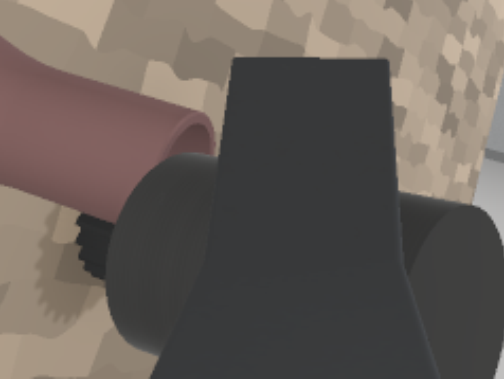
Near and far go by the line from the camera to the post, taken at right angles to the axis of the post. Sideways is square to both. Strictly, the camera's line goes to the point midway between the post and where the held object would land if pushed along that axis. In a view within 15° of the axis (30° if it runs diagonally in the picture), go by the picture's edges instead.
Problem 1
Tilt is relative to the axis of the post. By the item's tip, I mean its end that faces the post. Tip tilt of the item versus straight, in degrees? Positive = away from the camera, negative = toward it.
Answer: +16°
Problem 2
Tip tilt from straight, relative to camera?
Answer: 16° away from the camera.
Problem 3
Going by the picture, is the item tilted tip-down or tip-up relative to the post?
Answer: tip-down
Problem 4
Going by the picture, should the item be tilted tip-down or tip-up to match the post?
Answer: tip-up
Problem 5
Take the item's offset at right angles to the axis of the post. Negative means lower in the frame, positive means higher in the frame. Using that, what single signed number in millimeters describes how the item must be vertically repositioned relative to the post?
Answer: +7 mm
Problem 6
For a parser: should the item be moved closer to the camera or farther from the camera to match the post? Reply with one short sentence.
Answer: It should be moved farther from the camera.
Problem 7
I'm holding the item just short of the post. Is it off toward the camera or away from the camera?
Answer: It's off toward the camera.
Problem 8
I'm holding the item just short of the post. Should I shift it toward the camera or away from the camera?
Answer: I should shift it away from the camera.
